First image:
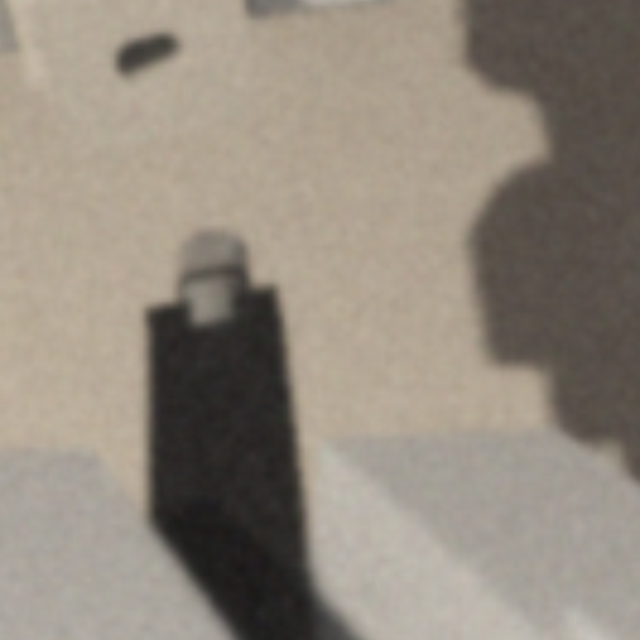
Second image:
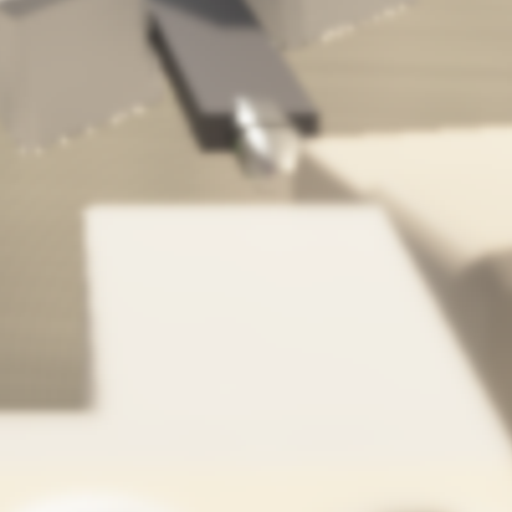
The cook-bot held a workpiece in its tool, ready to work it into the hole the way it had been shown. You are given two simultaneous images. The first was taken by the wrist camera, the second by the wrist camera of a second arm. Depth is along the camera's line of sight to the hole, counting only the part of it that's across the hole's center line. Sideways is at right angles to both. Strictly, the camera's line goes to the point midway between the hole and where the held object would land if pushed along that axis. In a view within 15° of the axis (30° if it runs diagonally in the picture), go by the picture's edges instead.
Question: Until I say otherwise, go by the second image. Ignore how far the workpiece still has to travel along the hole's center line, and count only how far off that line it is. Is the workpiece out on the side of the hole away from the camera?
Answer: Yes

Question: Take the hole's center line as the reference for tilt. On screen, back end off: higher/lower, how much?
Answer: Higher, 9°

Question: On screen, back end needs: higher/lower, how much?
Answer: Lower, 9°

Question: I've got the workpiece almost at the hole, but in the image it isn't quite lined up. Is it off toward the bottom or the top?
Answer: bottom

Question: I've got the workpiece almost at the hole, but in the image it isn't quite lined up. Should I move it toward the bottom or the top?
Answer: top

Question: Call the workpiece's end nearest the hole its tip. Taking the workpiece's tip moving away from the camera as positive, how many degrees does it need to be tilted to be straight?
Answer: 3°

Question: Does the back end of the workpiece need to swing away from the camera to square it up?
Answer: No
